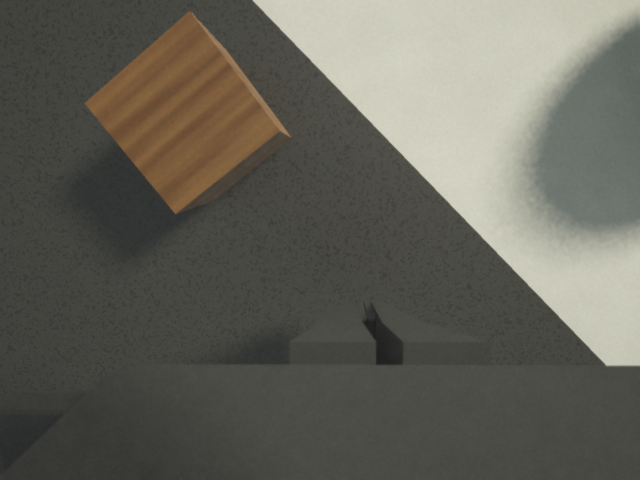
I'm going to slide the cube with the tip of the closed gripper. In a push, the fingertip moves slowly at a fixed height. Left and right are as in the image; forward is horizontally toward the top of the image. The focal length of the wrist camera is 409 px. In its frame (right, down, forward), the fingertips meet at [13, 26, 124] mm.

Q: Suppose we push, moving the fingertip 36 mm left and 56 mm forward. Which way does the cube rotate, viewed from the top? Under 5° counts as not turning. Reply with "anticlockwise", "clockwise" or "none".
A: anticlockwise

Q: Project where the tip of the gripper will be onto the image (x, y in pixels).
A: [239, 135]

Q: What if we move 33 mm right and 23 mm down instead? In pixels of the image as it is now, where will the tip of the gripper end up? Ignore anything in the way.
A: [450, 301]
